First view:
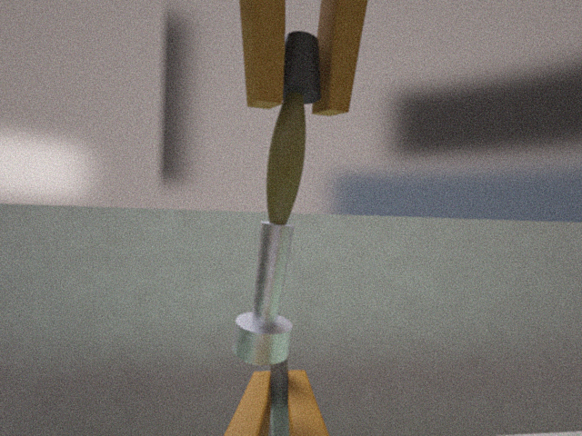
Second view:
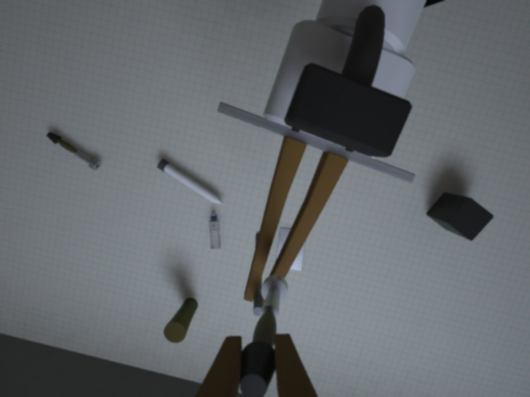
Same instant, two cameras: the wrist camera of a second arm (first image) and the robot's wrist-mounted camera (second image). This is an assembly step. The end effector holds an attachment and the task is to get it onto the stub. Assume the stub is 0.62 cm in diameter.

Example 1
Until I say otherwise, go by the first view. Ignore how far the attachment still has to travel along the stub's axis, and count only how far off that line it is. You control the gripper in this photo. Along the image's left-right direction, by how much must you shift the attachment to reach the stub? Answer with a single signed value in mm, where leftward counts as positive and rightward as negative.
-5.5 mm
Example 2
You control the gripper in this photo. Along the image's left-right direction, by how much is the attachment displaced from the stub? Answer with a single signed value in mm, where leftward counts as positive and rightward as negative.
+5.5 mm
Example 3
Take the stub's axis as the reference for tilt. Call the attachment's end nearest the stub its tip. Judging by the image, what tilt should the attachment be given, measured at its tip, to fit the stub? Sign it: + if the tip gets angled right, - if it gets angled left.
9°
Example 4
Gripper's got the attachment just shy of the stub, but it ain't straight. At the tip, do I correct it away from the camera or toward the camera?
Toward
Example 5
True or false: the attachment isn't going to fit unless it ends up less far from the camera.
False
